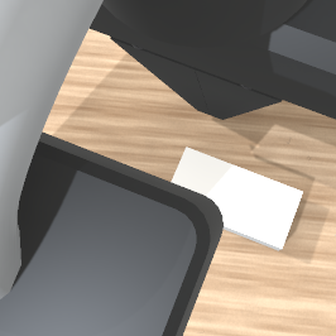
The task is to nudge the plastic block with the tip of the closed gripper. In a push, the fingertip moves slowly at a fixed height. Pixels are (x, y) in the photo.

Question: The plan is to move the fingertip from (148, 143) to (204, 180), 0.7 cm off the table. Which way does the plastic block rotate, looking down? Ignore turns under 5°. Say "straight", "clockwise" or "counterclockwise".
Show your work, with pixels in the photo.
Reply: In the photo, it goes mostly right.
The center of mass is at (232, 199).
The push's line passes through the center of mass.
Pushing right, through the center of mass, slides it with almost no turn.
Answer: straight
